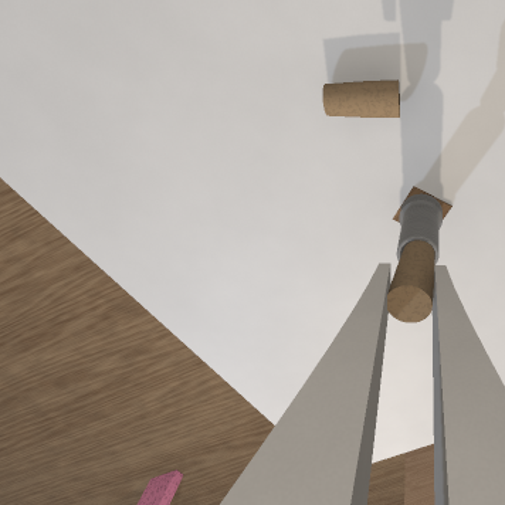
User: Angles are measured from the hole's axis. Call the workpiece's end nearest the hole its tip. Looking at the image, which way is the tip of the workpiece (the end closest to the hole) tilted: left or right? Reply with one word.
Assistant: right
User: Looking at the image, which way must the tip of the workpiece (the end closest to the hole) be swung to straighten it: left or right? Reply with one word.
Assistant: left
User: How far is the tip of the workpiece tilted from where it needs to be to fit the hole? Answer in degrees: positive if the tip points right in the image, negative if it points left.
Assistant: +3.8°
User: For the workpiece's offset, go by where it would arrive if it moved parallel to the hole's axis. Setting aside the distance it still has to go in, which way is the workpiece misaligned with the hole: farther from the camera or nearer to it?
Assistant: Nearer
